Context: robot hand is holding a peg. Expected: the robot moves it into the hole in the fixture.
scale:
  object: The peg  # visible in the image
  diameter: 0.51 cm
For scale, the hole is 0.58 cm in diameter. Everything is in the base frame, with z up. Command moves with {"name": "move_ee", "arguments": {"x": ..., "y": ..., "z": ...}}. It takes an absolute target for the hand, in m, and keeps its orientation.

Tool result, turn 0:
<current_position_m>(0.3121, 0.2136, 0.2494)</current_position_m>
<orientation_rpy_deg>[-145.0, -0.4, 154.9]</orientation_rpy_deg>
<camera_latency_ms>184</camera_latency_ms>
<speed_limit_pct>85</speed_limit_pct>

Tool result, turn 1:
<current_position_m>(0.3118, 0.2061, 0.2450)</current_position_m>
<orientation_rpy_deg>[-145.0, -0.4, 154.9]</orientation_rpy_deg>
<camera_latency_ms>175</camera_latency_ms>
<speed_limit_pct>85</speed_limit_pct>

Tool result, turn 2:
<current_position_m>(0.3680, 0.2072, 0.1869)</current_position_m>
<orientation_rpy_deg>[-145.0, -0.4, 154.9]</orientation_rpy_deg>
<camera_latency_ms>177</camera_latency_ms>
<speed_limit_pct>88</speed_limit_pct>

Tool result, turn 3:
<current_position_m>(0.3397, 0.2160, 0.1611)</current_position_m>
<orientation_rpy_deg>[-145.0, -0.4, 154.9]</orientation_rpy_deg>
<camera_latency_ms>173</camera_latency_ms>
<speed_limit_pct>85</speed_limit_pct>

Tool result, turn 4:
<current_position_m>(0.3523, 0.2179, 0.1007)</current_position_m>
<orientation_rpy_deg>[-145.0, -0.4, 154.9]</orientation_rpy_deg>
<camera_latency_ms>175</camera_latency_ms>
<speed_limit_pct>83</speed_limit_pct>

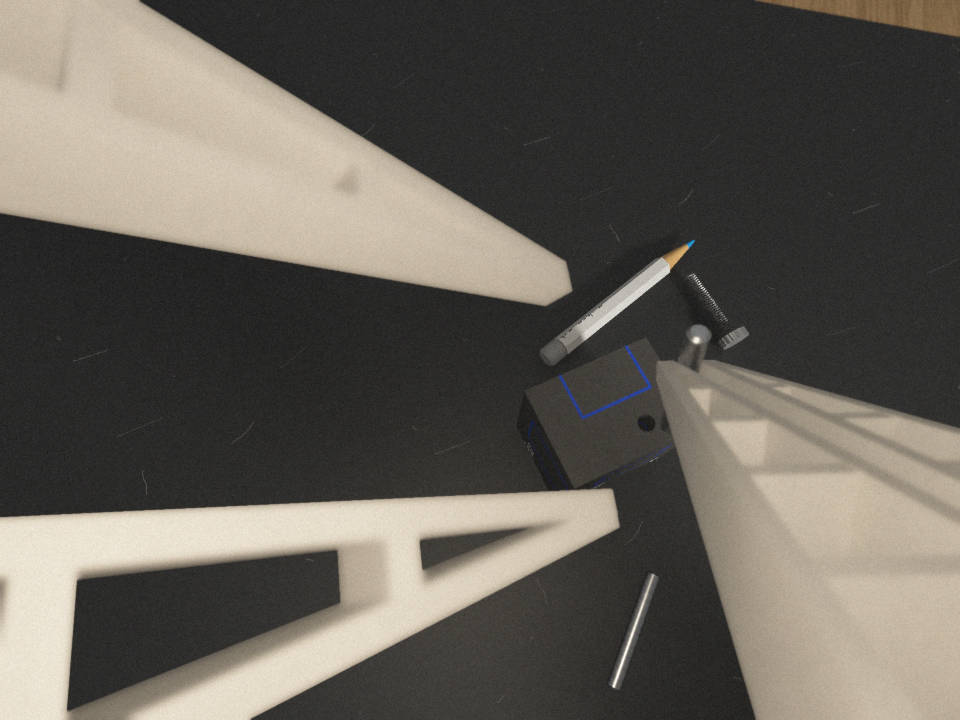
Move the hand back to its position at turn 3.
{"name": "move_ee", "arguments": {"x": 0.3397, "y": 0.2160, "z": 0.1611}}

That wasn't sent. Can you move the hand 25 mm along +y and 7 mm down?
{"name": "move_ee", "arguments": {"x": 0.3523, "y": 0.2429, "z": 0.0937}}
